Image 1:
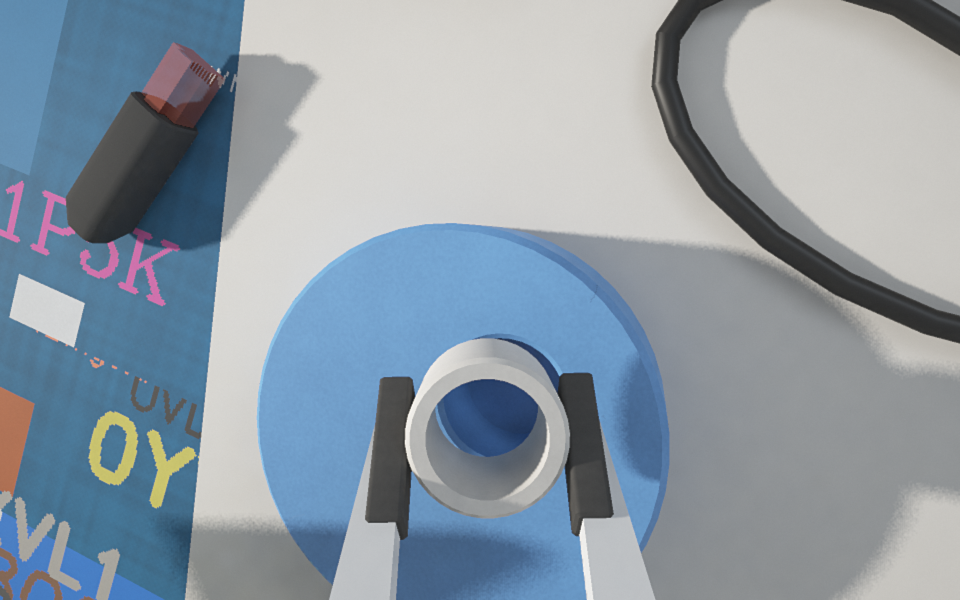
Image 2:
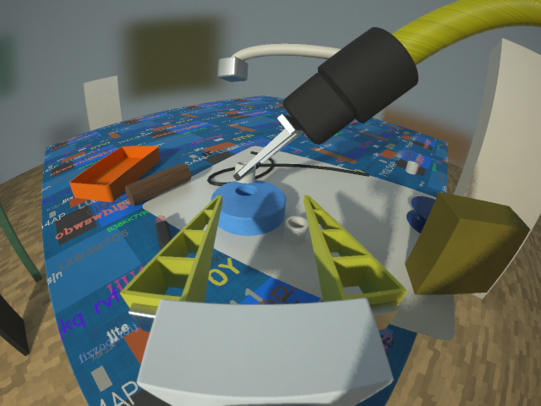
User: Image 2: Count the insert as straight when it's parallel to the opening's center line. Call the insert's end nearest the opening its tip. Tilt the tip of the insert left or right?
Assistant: Right

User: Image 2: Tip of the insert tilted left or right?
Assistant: Left

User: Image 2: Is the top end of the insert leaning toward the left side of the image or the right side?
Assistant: Right side

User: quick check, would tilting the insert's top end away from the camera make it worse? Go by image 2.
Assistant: yes

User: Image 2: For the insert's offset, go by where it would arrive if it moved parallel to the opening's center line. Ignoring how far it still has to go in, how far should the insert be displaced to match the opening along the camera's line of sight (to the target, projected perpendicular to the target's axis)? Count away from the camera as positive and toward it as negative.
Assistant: -0.9 mm

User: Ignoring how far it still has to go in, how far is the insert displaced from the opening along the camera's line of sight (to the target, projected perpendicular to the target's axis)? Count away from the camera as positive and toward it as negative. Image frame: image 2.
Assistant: +0.9 mm

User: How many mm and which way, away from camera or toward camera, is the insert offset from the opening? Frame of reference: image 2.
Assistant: 0.9 mm away from the camera.

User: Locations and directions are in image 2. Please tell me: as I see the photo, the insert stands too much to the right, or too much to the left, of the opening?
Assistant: Too much to the left

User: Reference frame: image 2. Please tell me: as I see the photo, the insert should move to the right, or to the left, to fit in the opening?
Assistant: To the right

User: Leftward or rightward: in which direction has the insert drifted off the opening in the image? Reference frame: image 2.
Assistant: Leftward
